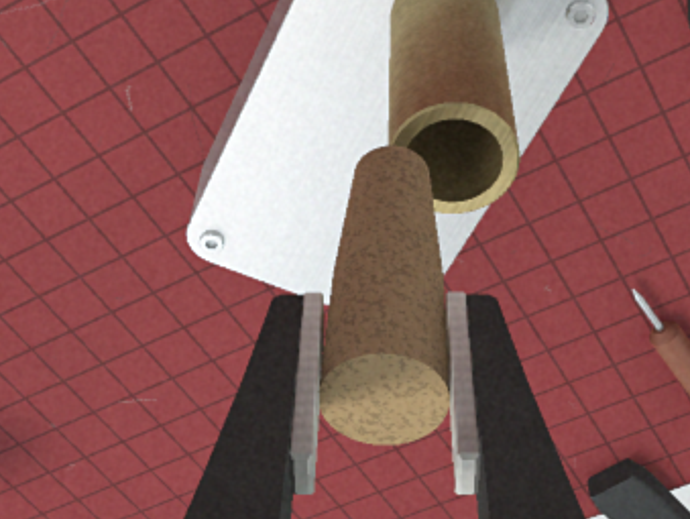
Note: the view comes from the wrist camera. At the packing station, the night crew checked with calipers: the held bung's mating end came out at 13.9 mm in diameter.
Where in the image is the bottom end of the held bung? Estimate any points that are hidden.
(391, 177)
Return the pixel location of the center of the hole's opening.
(453, 161)
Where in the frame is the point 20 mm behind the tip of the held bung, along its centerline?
(388, 269)
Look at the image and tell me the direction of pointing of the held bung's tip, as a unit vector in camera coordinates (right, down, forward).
[0.02, -0.63, 0.78]
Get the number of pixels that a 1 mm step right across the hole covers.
7.0
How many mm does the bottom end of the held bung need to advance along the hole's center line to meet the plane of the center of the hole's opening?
4.9 mm
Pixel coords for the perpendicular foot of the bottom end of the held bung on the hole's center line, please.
(454, 180)
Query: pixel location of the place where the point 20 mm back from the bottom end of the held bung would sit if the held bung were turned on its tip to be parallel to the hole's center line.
(390, 264)
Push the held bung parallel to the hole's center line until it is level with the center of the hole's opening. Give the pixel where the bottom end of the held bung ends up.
(391, 158)
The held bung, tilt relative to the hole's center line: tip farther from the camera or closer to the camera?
Closer
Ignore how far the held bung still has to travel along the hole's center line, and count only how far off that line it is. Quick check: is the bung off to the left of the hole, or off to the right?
It's off to the left.
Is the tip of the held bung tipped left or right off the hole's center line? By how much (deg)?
1 deg right
